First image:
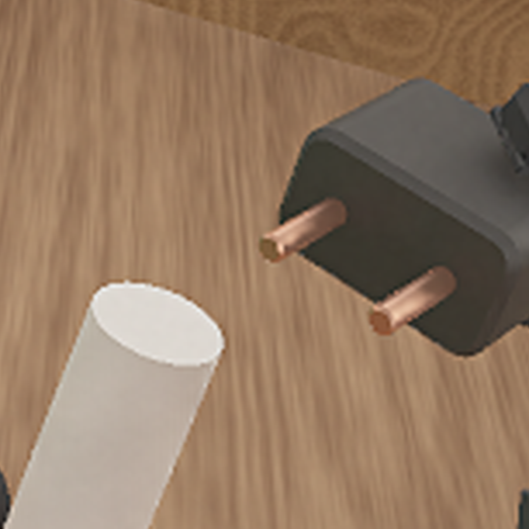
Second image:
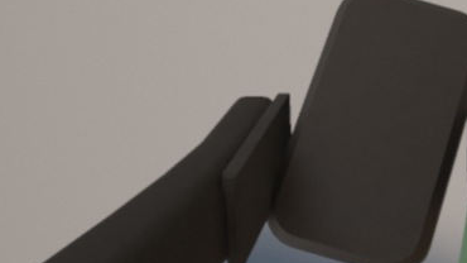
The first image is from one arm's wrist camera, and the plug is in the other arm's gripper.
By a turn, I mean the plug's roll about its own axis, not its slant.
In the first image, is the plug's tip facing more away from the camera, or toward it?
toward

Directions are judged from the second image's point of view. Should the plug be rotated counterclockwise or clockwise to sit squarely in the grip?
counterclockwise

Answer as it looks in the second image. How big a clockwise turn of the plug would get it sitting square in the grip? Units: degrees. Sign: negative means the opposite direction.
-16

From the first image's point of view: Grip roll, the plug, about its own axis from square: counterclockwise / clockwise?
counterclockwise
